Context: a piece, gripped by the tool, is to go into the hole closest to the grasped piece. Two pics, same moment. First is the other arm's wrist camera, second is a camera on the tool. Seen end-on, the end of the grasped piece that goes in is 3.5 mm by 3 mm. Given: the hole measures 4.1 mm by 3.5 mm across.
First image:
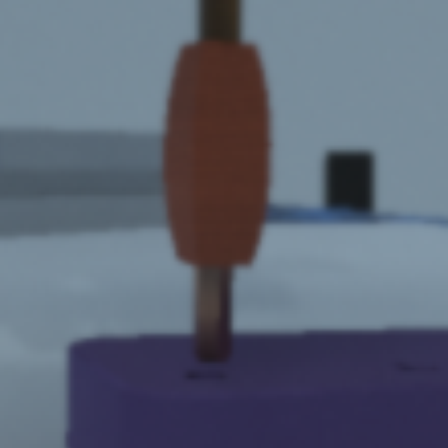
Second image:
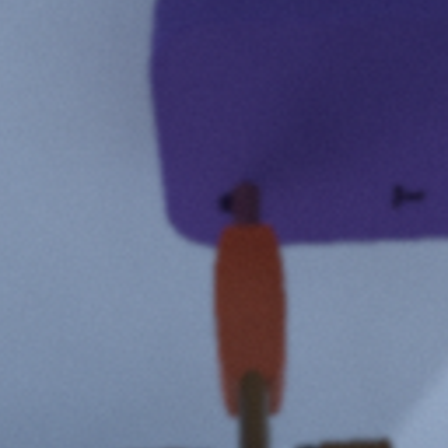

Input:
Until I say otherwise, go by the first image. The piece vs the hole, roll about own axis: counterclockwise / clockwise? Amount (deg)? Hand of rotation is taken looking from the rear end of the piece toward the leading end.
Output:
Unclear from this view: probably between 22° clockwise and 15° counterclockwise. I'd look again from closer, or from another side.
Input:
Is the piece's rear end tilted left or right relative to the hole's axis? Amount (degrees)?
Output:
0°
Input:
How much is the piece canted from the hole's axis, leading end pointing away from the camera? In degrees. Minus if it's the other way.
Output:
0
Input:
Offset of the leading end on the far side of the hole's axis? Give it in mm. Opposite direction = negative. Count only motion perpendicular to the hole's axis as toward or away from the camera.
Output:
3.2
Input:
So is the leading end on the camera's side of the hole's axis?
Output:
No
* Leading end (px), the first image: (211, 360)
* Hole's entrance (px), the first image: (204, 375)
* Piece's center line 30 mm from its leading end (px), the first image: (219, 18)
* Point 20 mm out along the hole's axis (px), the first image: (210, 143)
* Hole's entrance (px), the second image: (233, 203)
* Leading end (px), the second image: (246, 190)
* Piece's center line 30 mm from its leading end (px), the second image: (254, 418)
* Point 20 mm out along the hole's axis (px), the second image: (237, 342)
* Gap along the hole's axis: 0.8 mm
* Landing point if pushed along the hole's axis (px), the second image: (246, 184)
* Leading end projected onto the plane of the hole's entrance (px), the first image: (211, 369)
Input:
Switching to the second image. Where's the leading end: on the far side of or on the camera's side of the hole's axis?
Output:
Camera's side
